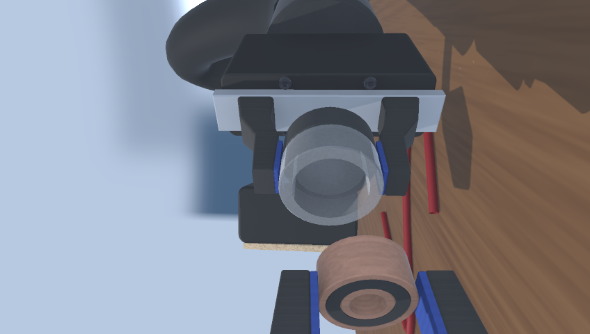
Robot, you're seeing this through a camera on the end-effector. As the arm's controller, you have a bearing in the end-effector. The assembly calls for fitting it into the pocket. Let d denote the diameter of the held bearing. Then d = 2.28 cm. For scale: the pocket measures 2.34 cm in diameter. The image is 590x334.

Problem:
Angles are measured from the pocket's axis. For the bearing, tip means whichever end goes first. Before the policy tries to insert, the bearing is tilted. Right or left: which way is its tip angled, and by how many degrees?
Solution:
Left, 2 degrees
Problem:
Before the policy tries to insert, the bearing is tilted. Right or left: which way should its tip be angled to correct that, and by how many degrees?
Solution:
Right, 2 degrees
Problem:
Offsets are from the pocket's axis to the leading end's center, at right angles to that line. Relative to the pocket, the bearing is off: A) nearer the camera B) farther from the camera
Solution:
B
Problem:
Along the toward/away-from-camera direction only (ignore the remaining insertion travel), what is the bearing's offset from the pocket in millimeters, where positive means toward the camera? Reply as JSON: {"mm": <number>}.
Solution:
{"mm": -4.9}
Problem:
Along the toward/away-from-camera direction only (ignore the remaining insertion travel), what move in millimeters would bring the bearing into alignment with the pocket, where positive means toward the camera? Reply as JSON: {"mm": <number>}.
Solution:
{"mm": 4.9}
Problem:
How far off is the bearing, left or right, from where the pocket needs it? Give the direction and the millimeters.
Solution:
6.5 mm right
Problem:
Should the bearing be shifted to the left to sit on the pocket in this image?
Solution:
Yes
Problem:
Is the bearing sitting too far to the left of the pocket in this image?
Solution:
No
